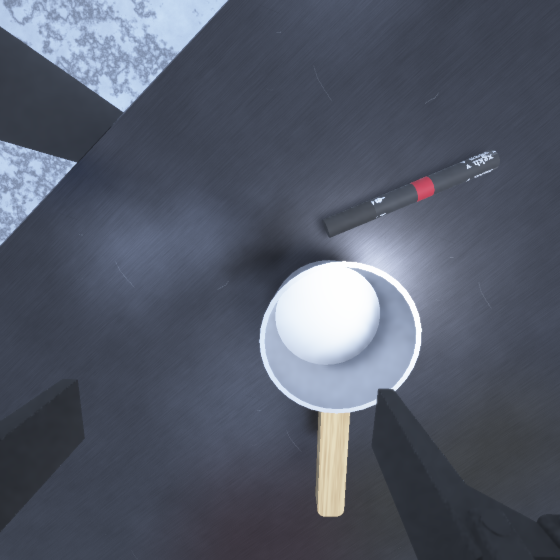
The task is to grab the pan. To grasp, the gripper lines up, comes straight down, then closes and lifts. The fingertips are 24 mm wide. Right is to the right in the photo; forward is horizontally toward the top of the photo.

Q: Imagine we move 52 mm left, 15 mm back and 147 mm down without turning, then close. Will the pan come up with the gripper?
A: No.

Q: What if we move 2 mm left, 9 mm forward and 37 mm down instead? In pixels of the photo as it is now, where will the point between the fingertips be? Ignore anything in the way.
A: [236, 346]

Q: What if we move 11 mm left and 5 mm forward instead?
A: [195, 402]

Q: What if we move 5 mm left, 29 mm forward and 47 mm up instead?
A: [149, 445]

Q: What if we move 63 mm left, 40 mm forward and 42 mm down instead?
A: [106, 279]
